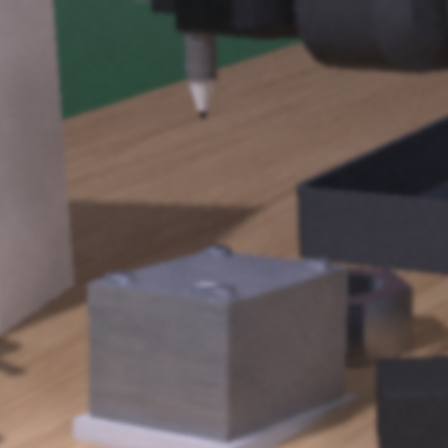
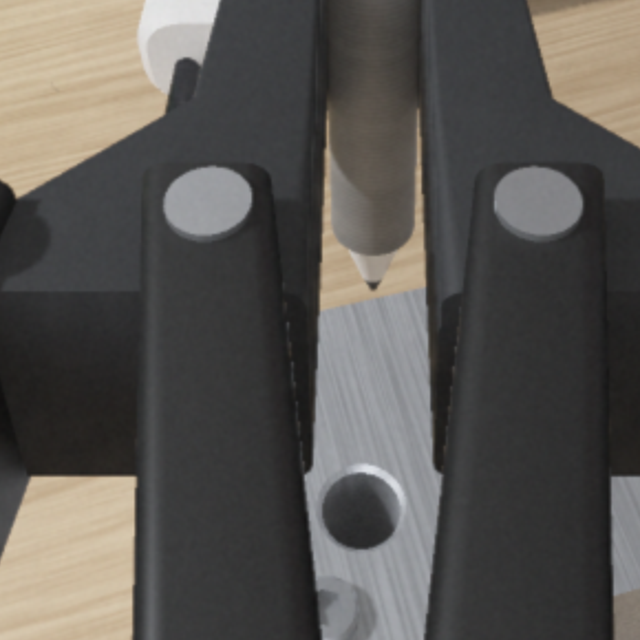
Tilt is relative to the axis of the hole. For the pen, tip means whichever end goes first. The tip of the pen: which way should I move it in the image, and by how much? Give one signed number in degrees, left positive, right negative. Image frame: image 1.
2°

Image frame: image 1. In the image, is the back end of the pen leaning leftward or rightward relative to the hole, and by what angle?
Leftward, 2°

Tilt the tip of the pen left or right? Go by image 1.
Left

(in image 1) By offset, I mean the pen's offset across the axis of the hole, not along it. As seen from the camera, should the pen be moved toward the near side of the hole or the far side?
near
